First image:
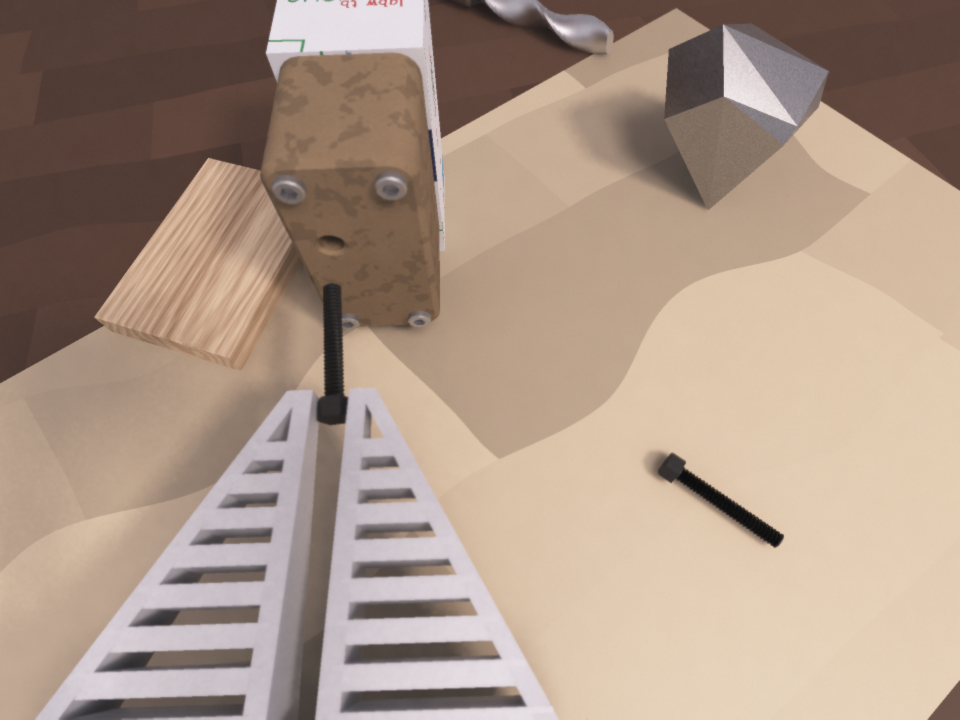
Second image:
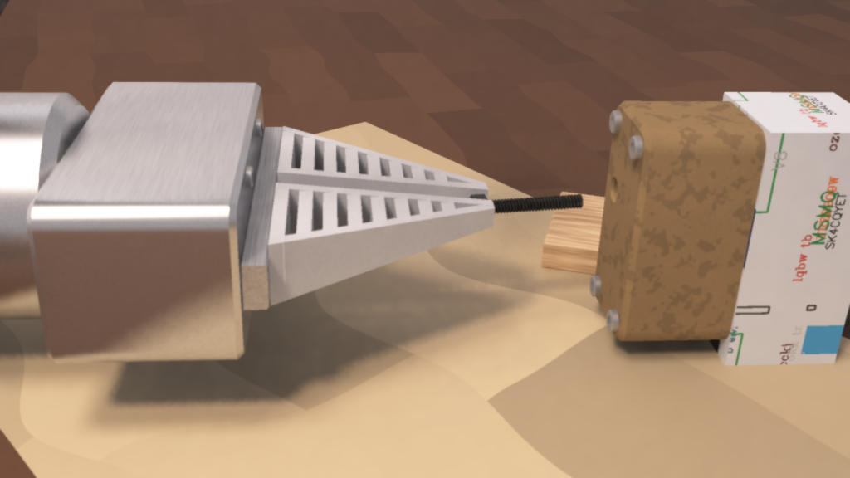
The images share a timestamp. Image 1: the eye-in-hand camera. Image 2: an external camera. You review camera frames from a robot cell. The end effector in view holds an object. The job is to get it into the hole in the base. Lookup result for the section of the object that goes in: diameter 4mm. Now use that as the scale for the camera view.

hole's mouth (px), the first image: (331, 245)
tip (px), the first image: (332, 287)
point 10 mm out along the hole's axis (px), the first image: (327, 284)
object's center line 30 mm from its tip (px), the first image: (334, 418)
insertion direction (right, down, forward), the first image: [-0.03, -0.90, 0.44]
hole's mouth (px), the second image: (614, 189)
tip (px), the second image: (581, 201)
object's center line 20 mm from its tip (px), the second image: (508, 205)
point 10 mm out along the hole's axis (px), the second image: (577, 189)
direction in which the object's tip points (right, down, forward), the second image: [0.98, -0.07, 0.17]
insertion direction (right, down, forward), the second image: [1.00, -0.01, 0.09]
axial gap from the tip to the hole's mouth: 0.87 cm
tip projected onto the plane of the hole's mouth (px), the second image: (612, 200)
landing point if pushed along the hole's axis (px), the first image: (335, 254)
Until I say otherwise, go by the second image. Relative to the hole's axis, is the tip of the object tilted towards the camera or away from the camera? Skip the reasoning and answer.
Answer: away
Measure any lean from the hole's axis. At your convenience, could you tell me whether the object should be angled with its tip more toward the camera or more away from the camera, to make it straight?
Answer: Toward
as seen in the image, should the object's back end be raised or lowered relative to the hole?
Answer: it should be raised.
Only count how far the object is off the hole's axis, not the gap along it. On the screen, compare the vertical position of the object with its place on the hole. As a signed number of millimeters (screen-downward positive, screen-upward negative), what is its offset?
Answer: +3.0 mm
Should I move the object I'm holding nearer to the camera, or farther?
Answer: I should move it nearer.
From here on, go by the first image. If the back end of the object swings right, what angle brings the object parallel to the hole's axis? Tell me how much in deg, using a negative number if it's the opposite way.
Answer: -5.6
